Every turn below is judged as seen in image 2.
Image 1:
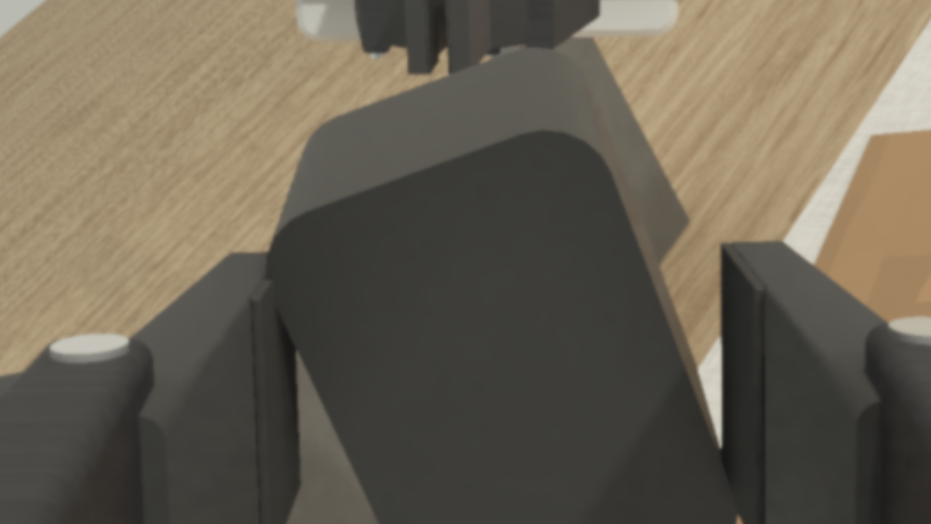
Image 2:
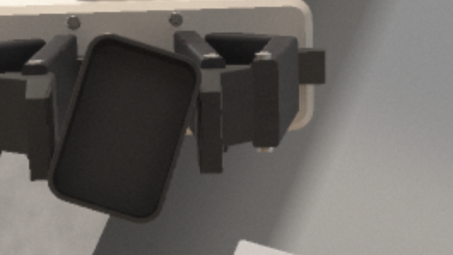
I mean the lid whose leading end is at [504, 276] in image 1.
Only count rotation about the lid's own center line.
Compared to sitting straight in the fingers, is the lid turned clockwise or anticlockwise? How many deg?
20° clockwise

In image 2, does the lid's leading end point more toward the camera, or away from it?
Toward

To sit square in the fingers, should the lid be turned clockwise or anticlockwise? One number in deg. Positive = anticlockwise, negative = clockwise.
20
